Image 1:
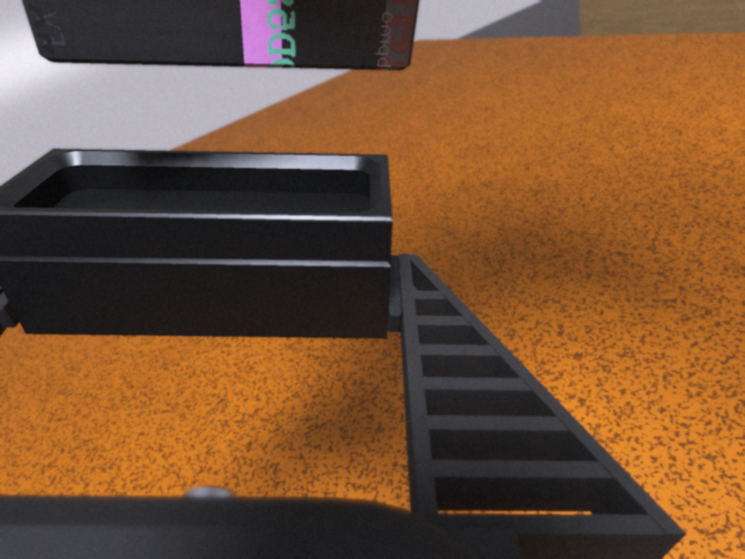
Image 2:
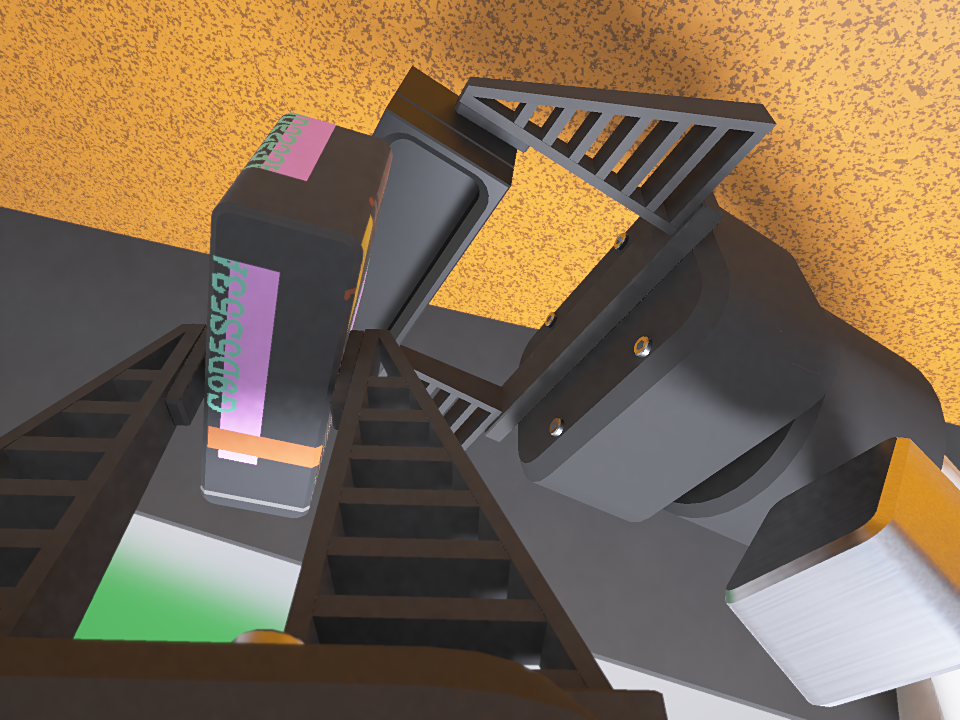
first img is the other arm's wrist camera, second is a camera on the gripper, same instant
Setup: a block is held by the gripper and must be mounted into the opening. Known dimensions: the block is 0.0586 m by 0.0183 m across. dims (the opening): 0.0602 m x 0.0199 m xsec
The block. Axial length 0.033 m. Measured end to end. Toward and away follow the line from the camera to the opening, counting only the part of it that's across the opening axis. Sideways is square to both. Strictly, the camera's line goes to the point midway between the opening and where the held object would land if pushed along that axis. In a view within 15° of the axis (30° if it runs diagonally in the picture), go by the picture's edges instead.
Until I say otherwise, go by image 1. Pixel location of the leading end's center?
(239, 51)
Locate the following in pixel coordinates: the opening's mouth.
(202, 178)
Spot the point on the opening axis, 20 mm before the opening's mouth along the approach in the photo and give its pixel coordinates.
(178, 59)
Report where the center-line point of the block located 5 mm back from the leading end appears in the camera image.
(237, 20)
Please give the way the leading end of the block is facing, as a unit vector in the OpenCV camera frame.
[-0.10, 0.76, 0.64]
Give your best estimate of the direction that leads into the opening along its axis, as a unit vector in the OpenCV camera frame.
[-0.02, 0.81, 0.59]
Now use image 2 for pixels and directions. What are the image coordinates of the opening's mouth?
(375, 273)
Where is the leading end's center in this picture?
(314, 275)
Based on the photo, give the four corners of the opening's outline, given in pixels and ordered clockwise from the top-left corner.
(394, 136), (485, 191), (361, 375), (288, 339)
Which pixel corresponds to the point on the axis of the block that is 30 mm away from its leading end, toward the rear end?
(272, 382)
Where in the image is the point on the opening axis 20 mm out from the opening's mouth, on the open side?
(351, 329)
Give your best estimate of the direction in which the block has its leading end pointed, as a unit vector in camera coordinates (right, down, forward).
[0.01, -0.64, 0.77]
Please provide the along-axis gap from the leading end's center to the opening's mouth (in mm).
19.1 mm
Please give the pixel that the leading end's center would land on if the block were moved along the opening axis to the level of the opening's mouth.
(342, 224)
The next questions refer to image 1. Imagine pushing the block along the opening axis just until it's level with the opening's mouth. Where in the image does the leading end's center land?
(253, 156)
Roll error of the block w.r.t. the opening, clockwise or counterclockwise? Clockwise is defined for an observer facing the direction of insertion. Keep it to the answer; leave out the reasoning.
counterclockwise
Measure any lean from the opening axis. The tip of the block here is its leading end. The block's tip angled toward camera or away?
away
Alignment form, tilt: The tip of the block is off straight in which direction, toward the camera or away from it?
The tip is off straight by 5° away from the camera.
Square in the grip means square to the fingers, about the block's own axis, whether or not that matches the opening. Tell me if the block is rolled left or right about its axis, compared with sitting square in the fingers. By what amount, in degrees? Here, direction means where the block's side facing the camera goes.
left, 15 degrees
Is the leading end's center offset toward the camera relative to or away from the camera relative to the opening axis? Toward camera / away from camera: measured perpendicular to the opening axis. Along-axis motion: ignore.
away
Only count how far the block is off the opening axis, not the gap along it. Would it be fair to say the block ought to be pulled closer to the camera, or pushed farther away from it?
pulled
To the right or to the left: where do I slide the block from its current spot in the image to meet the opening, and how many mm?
To the left, 9.8 mm
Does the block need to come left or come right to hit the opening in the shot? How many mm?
Left, 9.8 mm
